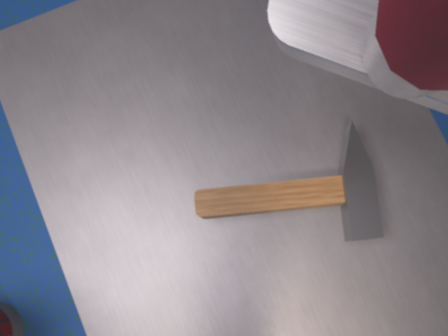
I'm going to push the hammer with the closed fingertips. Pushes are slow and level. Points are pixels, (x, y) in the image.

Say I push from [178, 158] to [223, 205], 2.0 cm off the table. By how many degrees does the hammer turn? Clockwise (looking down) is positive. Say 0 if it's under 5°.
-16
